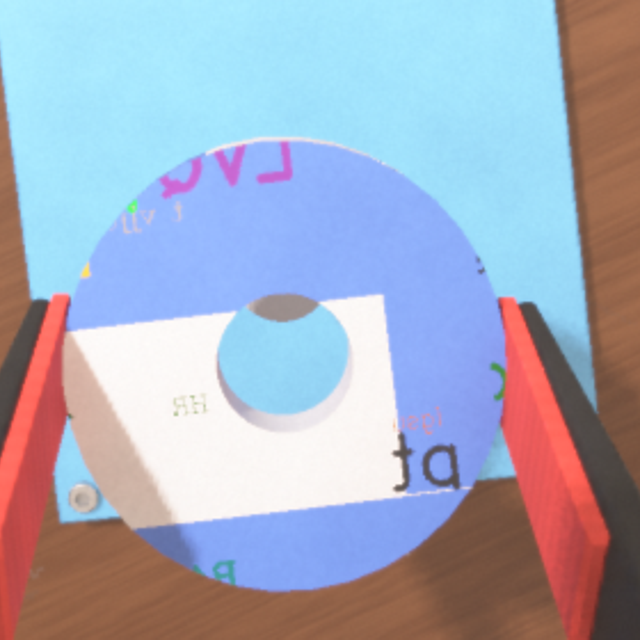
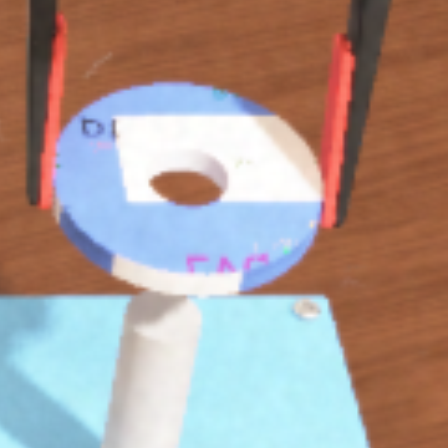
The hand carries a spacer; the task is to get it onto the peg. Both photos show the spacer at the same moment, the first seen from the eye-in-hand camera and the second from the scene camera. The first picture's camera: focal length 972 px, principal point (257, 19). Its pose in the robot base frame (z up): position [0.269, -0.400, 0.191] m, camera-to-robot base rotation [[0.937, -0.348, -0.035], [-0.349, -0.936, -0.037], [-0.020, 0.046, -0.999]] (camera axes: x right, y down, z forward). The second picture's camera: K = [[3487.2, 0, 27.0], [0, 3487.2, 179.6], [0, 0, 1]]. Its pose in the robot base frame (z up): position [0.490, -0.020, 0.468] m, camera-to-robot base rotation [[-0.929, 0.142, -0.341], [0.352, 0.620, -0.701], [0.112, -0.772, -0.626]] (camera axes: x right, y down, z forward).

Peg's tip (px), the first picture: (281, 272)
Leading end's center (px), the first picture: (283, 348)
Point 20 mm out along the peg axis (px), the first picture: (282, 323)
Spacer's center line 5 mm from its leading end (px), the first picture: (284, 361)
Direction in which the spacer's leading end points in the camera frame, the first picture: [0.00, 0.05, 1.00]
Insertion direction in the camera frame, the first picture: [0.02, -0.05, 1.00]
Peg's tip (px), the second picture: (163, 315)
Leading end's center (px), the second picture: (184, 198)
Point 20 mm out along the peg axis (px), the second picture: (178, 231)
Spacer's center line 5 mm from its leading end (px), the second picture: (187, 178)
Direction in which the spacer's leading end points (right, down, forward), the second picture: [-0.09, 0.71, 0.70]
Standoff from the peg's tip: 27.4 mm
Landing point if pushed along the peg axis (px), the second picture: (163, 314)
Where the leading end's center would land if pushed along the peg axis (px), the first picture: (281, 273)
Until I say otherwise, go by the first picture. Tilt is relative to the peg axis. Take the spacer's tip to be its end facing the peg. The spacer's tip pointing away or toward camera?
away
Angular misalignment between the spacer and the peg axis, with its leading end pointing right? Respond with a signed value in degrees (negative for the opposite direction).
-1
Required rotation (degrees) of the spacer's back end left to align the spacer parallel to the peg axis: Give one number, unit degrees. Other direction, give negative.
1
